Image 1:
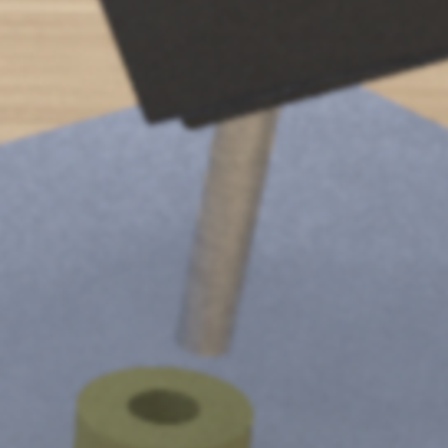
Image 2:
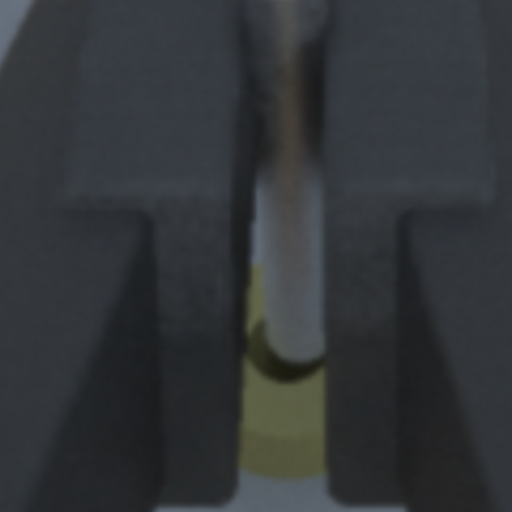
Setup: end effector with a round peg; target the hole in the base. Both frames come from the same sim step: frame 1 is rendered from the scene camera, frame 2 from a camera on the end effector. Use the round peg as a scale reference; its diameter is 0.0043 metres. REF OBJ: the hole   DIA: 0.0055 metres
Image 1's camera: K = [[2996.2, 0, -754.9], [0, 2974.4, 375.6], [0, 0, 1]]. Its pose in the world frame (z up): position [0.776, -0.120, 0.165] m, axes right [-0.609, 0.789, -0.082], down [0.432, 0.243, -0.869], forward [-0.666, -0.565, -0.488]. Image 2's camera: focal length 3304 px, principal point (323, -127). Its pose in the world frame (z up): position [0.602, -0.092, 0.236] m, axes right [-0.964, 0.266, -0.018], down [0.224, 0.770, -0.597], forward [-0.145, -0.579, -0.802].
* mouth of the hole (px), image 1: (164, 407)
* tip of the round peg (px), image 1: (202, 341)
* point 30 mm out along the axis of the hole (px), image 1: (192, 50)
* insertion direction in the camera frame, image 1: [0.08, 0.87, 0.49]
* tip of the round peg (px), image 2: (299, 330)
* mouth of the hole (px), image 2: (287, 346)
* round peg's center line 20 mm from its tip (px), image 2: (294, 195)
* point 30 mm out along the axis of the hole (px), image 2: (274, 97)
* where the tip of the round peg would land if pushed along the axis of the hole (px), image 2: (302, 377)
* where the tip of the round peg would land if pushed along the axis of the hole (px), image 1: (196, 413)

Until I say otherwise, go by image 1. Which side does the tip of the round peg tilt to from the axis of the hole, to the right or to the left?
left

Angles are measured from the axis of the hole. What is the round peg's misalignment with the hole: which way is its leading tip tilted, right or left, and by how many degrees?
Left, 5 degrees

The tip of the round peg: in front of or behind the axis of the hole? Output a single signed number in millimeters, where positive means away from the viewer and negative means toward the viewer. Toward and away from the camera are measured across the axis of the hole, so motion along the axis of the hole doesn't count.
-0.6

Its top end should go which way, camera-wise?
Away from the camera.

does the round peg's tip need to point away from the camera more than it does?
no

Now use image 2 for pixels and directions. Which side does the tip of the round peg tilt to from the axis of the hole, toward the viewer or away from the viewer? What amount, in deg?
6 deg away

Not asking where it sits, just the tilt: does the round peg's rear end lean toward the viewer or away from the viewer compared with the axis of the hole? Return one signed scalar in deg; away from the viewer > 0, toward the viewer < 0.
-6
